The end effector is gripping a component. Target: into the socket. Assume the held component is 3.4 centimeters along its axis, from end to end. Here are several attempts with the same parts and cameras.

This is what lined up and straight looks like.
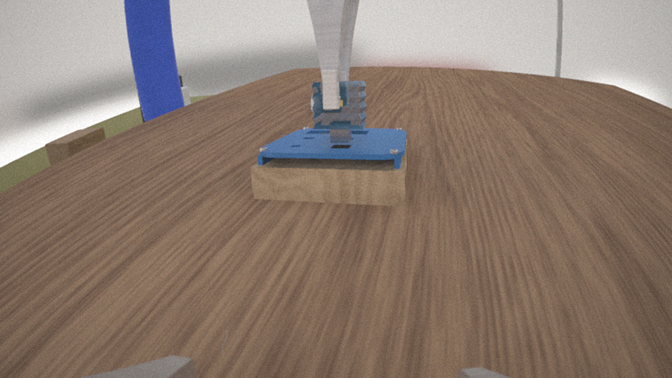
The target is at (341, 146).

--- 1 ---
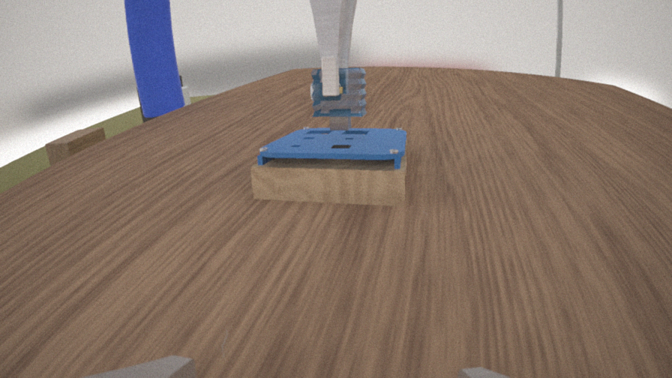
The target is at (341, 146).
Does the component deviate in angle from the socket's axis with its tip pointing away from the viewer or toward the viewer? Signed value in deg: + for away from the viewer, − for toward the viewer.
0.1

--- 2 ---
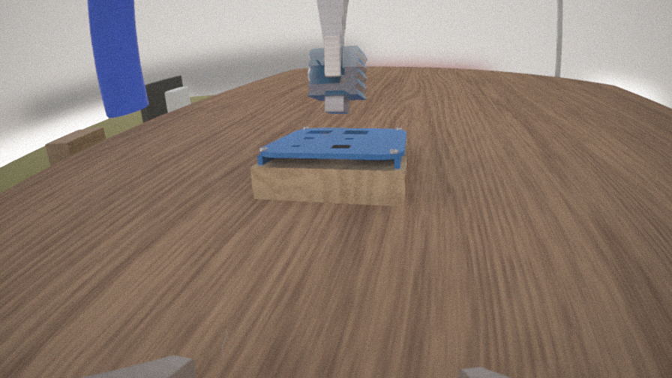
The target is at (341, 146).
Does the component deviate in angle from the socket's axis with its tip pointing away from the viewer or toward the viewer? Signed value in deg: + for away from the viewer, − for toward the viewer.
-12.3

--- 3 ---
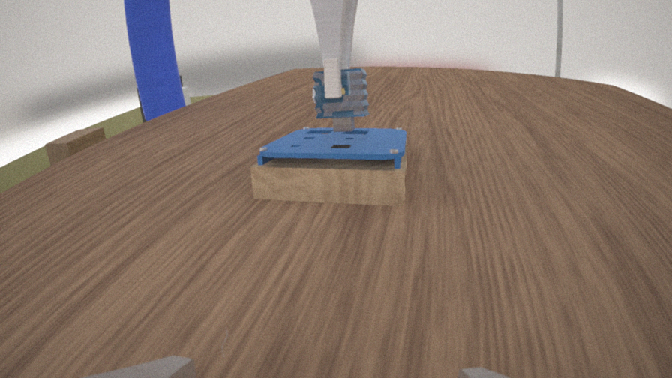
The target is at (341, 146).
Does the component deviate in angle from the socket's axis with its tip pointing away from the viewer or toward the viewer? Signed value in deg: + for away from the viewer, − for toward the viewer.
-2.6

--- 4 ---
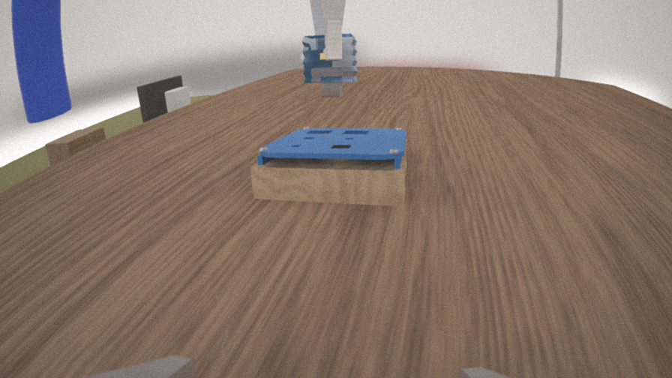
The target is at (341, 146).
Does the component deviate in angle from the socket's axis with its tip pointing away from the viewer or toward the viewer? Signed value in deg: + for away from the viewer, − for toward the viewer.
1.1

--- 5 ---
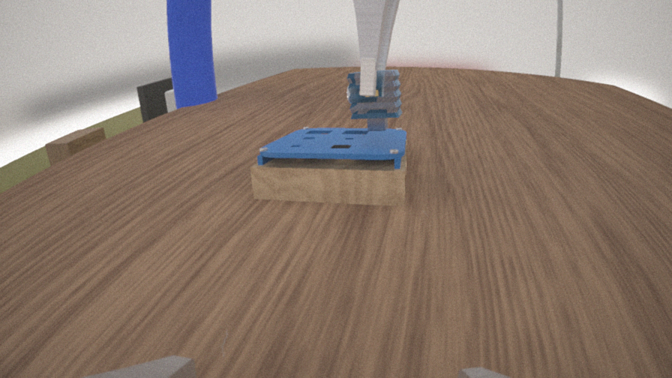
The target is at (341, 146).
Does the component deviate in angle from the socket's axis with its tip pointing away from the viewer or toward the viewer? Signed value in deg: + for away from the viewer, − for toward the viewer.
2.6
